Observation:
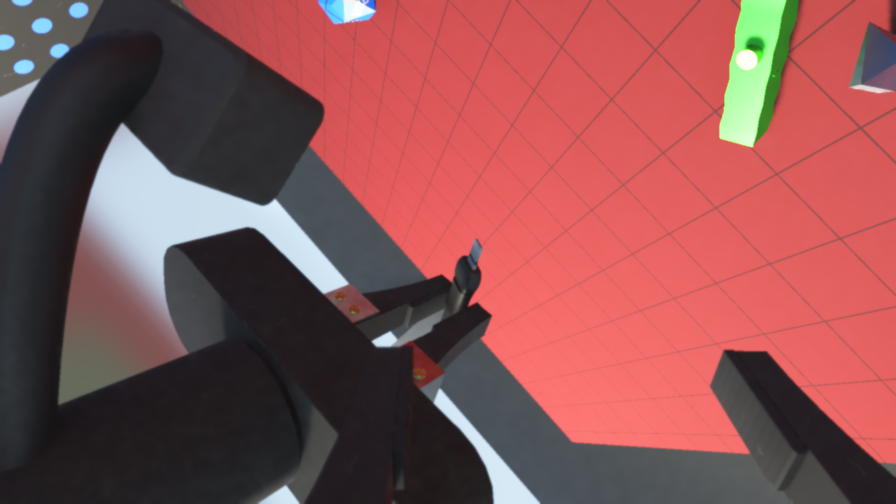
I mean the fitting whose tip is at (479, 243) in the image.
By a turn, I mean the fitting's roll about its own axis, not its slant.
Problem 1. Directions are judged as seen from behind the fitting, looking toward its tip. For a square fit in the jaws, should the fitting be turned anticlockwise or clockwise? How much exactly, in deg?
29° clockwise

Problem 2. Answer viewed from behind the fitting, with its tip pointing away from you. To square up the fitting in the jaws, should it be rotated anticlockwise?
no
